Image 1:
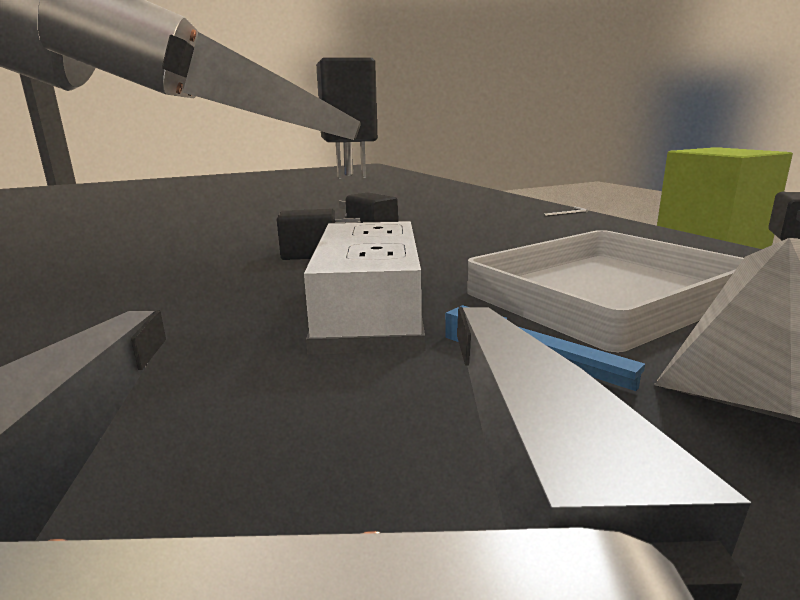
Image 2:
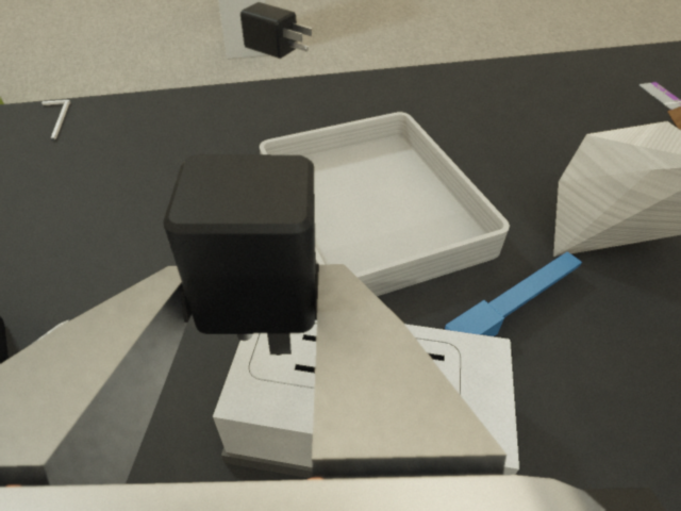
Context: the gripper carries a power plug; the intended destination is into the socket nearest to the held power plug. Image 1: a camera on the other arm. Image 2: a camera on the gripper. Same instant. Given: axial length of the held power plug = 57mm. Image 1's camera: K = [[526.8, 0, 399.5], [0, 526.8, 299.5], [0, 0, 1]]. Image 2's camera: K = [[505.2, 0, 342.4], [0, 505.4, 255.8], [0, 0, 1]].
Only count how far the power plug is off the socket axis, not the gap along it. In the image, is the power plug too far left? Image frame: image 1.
Yes
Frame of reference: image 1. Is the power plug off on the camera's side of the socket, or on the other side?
the other side
